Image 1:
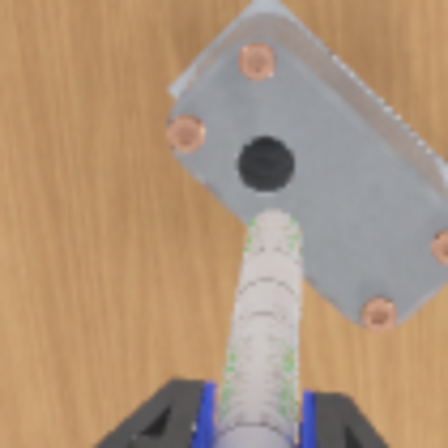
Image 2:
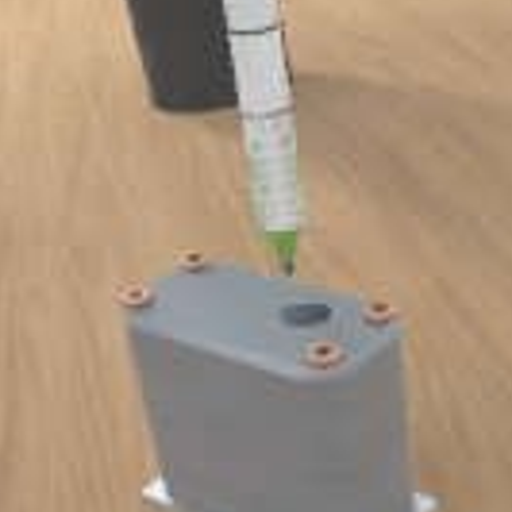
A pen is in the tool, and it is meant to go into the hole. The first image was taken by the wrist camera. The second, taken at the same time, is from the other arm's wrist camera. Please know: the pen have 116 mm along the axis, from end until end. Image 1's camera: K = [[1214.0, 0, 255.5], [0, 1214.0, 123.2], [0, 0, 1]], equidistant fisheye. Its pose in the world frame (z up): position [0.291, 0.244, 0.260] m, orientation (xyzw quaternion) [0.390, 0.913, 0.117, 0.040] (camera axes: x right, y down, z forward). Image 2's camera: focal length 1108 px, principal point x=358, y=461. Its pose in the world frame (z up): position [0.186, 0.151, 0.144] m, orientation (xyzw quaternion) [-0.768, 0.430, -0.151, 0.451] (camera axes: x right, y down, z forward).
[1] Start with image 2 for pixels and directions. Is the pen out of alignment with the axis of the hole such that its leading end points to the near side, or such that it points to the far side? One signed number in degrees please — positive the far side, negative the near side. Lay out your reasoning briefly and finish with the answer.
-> Leading end at x=289, y=275
30 mm back along its center line: x=268, y=129
If it were straight, that would be at x=268, y=129
The difference has a component of 0.0 px to the far side
At about 1.85 px/mm, that's 0.0 / 1.85 = 0.0 mm
Its tail end leans asin(0.0 / 30) = 0° that way
So: 0

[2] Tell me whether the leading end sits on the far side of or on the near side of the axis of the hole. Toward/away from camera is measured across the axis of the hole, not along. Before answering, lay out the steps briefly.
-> Image 2: leading end at x=289, y=275, hole at x=305, y=313
Image 1: leading end at x=275, y=218, hole at x=265, y=165
Let g be the gap along the axis, d the offset away from image 2's camera, and s the offset to the right in image 2
s ≈ -2.2 mm
In image 2 it looks 8.0 mm out along the axis: 0.88 g + 0.47 d = 8.0
In image 1 it looks 9.2 mm out along the axis: 0.23 g + 0.97 d + 0.11 s = 9.2
Solving: g = 4.5 mm, d = 8.7 mm
So: far side
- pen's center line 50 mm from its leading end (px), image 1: x=266, y=314
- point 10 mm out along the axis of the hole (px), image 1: x=263, y=178
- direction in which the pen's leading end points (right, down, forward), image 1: [0.04, -0.19, 0.98]
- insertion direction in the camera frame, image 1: [0.04, -0.19, 0.98]
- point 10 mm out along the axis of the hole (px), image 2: x=299, y=267
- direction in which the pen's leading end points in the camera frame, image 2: [0.09, 0.80, 0.59]
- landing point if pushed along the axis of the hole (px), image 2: x=292, y=294
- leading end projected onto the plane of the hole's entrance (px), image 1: x=276, y=212
